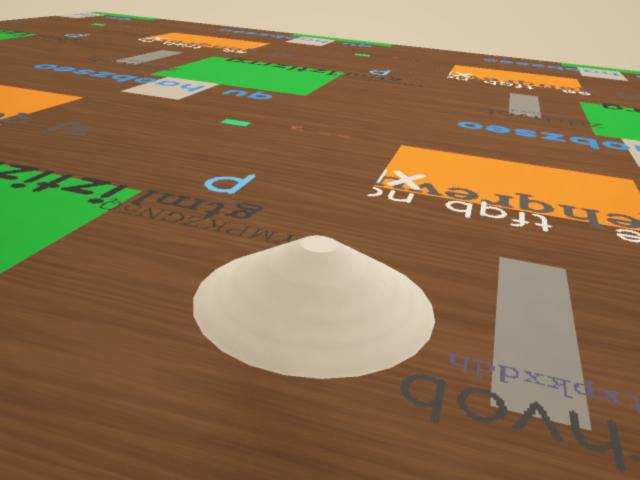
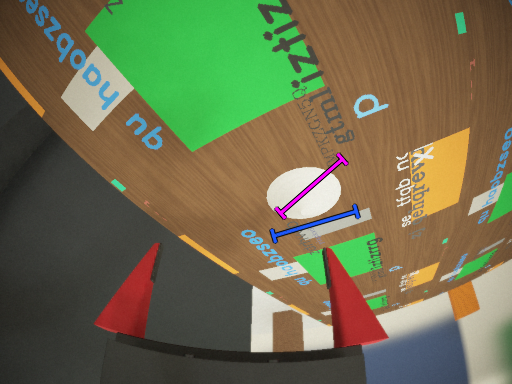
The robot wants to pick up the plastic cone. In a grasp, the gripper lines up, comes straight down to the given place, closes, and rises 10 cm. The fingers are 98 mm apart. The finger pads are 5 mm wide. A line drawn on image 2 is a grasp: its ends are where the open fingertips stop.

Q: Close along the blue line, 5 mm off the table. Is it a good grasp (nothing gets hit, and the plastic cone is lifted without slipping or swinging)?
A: No.
